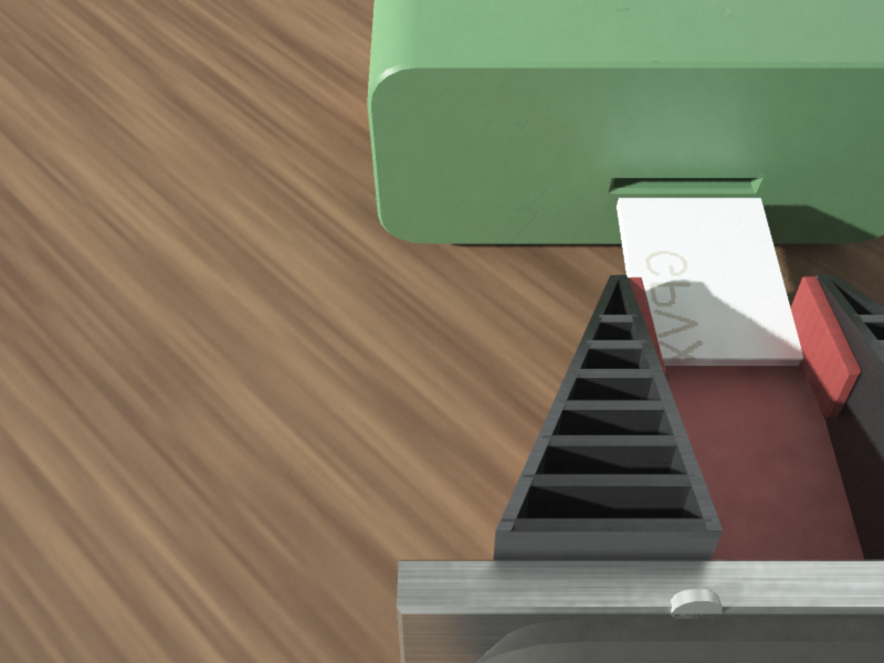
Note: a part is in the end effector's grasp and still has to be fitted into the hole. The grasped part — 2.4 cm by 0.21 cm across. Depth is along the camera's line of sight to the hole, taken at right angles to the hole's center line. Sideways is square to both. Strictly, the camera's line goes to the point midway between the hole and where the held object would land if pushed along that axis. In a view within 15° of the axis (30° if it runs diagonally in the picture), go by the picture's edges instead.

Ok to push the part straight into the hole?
Yes. It's lined up and straight, so guide it straight in.
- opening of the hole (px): (684,185)
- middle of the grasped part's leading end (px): (688,201)
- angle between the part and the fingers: 12.6°
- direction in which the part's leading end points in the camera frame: [0.00, -0.84, 0.54]
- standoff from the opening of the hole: 3.7 mm
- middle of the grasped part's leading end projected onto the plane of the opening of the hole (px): (684,185)
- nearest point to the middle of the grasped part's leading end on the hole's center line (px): (688,201)
